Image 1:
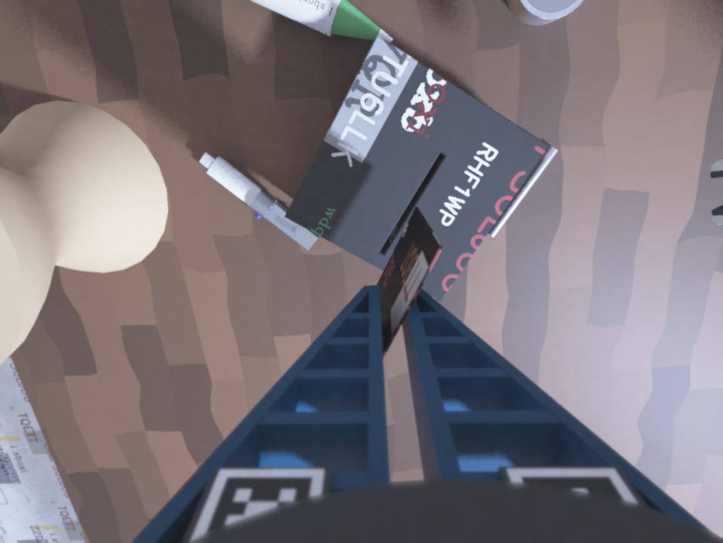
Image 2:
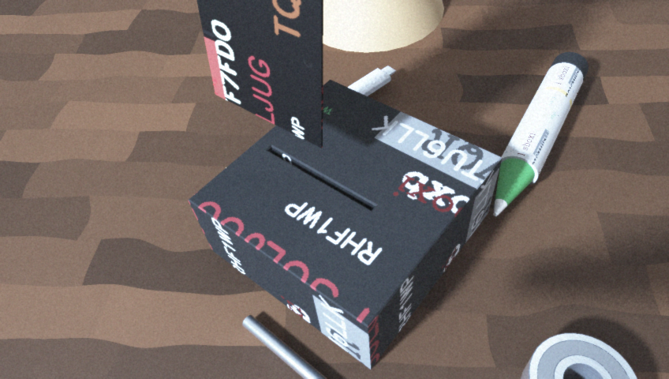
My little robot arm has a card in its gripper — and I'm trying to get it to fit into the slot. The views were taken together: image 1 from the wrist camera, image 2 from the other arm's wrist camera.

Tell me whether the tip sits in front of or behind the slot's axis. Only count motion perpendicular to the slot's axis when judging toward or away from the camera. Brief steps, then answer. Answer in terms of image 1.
Image 1: tip at [389, 260], slot at [410, 206]
Image 2: tip at [266, 119], slot at [318, 175]
Let g be the gap along the axis, d the offset away from image 1's camera, and s the offset to the right in image 1
s ≈ -15.6 mm
In image 1 it looks 18.7 mm out along the axis: 0.23 g + 0.96 d + 0.16 s = 18.7
In image 2 it looks 25.2 mm out along the axis: 0.66 g + 0.03 d - 0.75 s = 25.2
Solving: g = 19.7 mm, d = 17.4 mm
Answer: behind
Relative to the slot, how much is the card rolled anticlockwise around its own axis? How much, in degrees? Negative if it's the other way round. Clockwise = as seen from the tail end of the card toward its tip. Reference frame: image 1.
5
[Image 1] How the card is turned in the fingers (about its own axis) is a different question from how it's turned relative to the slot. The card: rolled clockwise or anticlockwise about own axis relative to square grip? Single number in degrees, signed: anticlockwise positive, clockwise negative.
-26
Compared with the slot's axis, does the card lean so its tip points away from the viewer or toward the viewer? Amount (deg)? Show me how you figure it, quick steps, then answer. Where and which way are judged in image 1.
If it were straight, the card would be seen about 19° from end-on
It's seen about 14° from end-on
Its tail end leans 19 - 14 = 5° toward the viewer, so its tip points away from the viewer
Answer: away, 5°
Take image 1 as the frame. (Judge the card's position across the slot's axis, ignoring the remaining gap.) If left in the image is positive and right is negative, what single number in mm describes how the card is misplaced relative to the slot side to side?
+15.6 mm
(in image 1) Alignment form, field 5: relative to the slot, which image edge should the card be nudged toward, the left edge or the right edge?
Right edge
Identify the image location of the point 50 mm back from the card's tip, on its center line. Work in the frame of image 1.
[391, 294]
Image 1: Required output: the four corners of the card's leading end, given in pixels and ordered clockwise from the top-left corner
[414, 208], [416, 209], [366, 307], [365, 307]
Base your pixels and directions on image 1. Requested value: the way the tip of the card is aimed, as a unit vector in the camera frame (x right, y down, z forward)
[0.05, -0.26, 0.96]
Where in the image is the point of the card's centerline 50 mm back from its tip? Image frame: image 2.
[254, 3]
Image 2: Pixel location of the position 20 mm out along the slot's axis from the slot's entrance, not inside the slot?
[312, 141]
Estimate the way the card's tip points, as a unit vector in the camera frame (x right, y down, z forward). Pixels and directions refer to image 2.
[-0.02, 0.65, 0.76]
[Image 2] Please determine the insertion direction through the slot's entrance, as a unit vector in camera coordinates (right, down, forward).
[0.08, 0.63, 0.77]
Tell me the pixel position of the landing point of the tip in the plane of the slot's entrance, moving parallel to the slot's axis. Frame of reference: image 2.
[275, 153]
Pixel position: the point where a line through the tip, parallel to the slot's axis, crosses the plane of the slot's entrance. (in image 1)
[388, 247]
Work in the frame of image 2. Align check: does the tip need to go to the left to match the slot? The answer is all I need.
no
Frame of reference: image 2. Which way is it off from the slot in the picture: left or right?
Left
